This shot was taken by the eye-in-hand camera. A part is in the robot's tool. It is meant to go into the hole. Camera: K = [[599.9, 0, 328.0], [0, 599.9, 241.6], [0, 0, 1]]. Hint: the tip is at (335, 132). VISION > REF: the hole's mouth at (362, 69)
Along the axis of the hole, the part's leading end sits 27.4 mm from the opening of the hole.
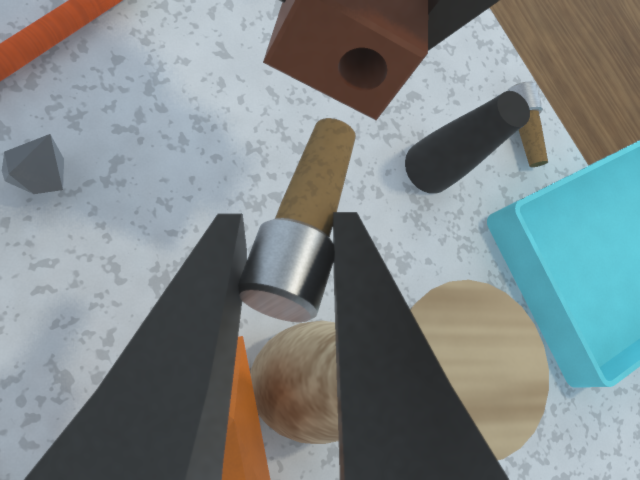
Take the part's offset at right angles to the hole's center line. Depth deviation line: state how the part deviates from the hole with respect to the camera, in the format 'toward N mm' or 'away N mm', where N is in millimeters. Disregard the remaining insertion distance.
toward 1.4 mm

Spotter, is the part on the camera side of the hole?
Yes

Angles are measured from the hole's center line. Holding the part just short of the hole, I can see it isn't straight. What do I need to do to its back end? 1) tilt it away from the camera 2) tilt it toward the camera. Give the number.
2

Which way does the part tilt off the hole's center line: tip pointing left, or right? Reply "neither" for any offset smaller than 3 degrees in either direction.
Right

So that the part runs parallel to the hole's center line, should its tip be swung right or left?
Left

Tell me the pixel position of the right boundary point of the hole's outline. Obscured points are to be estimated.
(386, 73)

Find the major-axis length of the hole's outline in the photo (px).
49 px

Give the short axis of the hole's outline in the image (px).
43 px

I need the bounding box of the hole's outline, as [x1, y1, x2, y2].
[338, 47, 387, 90]

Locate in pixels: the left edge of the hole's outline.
(338, 66)

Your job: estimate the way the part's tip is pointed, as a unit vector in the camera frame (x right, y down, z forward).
[0.28, -0.86, 0.42]

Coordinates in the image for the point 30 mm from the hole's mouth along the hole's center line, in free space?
(352, 147)

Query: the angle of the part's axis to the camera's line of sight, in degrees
55 degrees

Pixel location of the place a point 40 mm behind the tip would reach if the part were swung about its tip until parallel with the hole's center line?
(311, 275)

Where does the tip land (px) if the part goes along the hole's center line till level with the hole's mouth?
(346, 62)

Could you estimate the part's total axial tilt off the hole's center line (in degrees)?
17 degrees
